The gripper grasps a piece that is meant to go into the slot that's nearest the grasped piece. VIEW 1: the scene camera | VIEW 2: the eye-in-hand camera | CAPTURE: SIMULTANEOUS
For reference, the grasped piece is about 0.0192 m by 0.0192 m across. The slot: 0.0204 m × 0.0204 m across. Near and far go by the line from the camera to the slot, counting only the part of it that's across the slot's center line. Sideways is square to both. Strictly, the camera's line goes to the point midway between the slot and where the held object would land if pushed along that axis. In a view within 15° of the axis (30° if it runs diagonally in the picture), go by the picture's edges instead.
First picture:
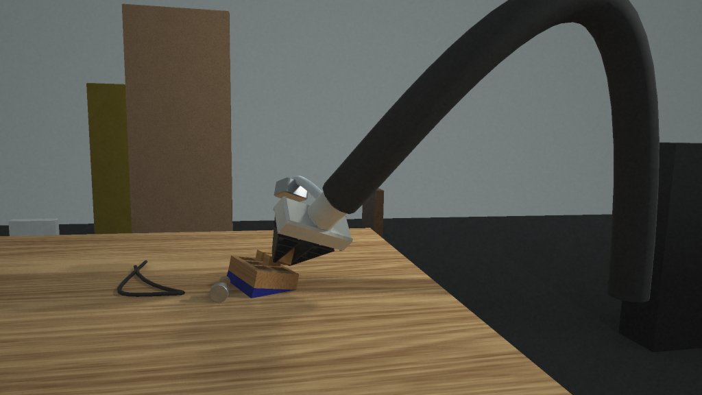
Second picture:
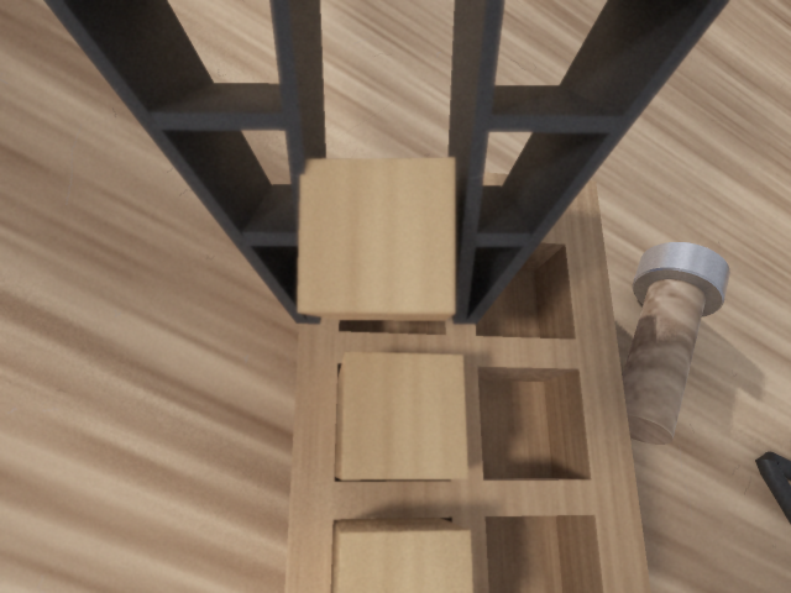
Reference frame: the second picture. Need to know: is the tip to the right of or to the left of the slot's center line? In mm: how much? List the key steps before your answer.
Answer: Tip at [391, 266], slot at [393, 282]
Gap along the axis ≈ 8.2 mm
Pushed straight in, it lands at [385, 281]
Its miss has a component of 7.0 px to the left
Scale that way ≈ 5.15 px/mm
Offset = 7.0 / 5.15 = 1.4 mm
Final answer: 1.4 mm left
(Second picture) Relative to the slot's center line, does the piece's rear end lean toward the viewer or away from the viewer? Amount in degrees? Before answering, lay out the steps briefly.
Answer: Tip at [391, 266]
30 mm back along its center line: [376, 234]
If it were straight, that would be at [424, 182]
The difference has a component of 61.7 px toward the viewer
At about 7.15 px/mm, that's 61.7 / 7.15 = 8.6 mm
Its rear end leans asin(8.6 / 30) = 17° that way, so its tip points away from the viewer
Final answer: 17 degrees toward
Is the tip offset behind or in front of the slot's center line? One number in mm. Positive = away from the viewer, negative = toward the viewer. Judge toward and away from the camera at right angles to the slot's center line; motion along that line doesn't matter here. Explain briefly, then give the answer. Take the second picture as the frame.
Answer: The second picture: tip at [391, 266], slot at [393, 282]
The first picture: tip at [281, 263], slot at [279, 268]
Let g be the gap along the axis, d the offset away from the second picture's camera, and s the offset to the right in the second picture
s ≈ -1.4 mm
In the second picture it looks 2.4 mm out along the axis: 0.36 g + 0.93 d + 0.02 s = 2.4
In the first picture it looks 8.2 mm out along the axis: 0.98 g - 0.19 d - 0.02 s = 8.2
Solving: g = 8.2 mm, d = -0.6 mm
Final answer: -0.6
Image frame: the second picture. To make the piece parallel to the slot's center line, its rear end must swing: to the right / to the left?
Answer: Right
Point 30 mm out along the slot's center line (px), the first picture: [283, 247]
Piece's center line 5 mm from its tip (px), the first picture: [282, 259]
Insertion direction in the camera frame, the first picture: [-0.19, 0.98, 0.02]
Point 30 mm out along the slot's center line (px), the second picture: [423, 212]
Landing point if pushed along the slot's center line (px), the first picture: [280, 268]
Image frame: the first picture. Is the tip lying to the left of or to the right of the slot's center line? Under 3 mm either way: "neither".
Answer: neither
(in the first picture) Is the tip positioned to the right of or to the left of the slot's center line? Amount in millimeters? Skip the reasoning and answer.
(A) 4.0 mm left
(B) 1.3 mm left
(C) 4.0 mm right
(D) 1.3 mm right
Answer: D
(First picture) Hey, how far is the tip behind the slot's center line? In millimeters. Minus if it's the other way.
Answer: +0.7
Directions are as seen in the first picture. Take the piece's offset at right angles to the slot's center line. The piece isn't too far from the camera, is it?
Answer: Yes, it is.
